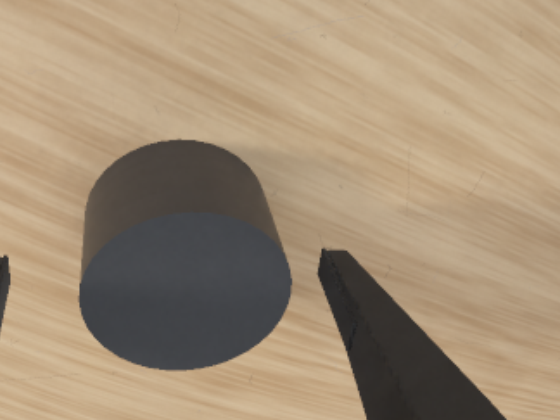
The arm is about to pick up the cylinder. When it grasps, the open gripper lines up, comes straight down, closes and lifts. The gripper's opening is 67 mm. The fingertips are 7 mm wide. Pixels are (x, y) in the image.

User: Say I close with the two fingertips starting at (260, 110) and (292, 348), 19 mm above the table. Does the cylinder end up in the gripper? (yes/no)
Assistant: no
